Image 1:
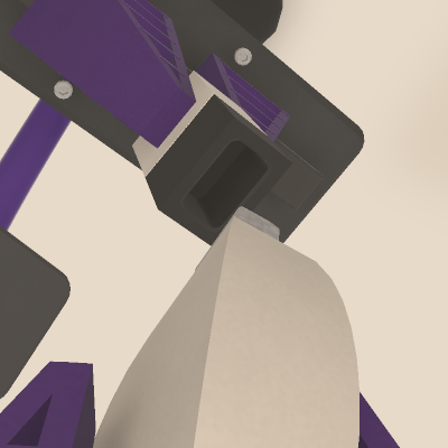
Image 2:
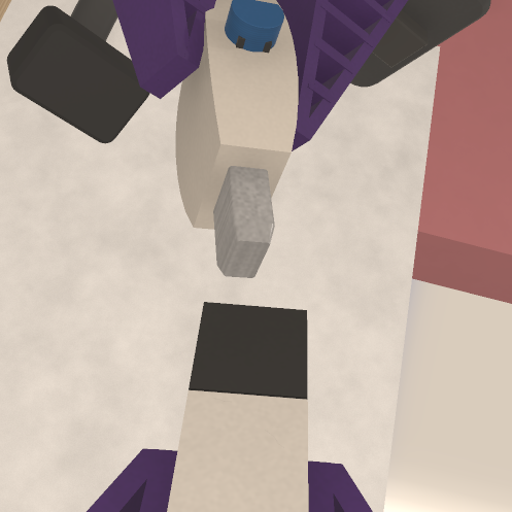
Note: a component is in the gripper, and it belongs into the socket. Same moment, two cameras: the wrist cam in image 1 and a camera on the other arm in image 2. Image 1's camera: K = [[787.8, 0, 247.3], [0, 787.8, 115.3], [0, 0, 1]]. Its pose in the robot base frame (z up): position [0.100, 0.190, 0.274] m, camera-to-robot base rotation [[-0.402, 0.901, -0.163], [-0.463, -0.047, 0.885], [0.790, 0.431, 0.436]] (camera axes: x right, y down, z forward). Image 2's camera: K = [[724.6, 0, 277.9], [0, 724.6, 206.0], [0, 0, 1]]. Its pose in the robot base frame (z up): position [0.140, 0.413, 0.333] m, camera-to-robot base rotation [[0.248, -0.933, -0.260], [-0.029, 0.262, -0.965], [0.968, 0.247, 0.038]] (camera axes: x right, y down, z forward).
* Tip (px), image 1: (238, 239)
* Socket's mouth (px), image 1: (226, 185)
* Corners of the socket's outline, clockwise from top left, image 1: (235, 137), (272, 166), (217, 232), (179, 206)
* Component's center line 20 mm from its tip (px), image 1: (225, 324)
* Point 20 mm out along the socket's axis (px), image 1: (256, 232)
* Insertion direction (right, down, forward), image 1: [-0.26, -0.28, 0.92]
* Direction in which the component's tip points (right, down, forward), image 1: [0.07, -0.41, 0.91]
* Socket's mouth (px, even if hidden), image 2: (251, 360)
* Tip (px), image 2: (246, 260)
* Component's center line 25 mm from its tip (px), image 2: (235, 151)
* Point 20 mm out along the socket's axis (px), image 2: (258, 276)
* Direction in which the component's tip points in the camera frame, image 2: [0.11, 0.79, -0.61]
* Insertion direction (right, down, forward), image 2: [-0.03, 0.55, -0.84]
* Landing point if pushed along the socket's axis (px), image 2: (236, 347)
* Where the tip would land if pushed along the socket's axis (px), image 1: (208, 189)
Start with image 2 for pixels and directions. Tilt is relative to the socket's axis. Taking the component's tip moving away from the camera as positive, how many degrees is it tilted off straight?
18°
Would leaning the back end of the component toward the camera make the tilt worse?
Yes
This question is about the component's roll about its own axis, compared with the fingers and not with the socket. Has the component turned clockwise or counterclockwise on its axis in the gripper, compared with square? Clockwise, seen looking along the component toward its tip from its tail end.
Clockwise
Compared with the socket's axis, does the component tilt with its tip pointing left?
No
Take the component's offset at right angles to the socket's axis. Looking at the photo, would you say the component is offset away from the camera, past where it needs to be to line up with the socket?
No
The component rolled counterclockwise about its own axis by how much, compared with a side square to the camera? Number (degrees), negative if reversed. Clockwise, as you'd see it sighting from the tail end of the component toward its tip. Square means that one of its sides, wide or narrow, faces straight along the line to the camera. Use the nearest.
17
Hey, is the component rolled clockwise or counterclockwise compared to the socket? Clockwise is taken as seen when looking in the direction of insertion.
Counterclockwise
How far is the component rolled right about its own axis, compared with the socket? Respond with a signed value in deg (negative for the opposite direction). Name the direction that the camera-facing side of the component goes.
11
